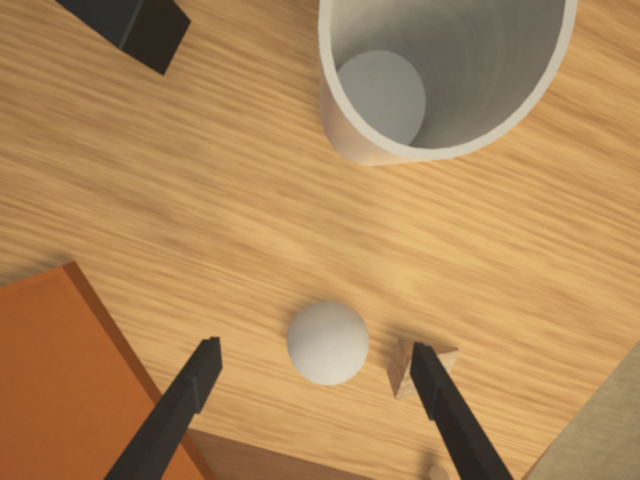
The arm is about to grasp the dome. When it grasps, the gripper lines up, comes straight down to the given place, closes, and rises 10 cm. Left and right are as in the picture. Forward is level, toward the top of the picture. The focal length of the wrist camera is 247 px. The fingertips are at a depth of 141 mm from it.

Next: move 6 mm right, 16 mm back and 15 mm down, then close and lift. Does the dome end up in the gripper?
No.

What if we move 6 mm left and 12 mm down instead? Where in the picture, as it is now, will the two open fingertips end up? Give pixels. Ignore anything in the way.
[219, 338] and [393, 343]

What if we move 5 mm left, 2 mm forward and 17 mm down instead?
[223, 330] and [393, 335]

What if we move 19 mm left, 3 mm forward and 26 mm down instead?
[207, 321] and [369, 326]

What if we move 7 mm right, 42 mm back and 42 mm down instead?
[258, 358] and [396, 362]

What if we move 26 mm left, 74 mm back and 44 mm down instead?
[220, 390] and [351, 393]

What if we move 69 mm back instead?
[233, 442] and [400, 447]
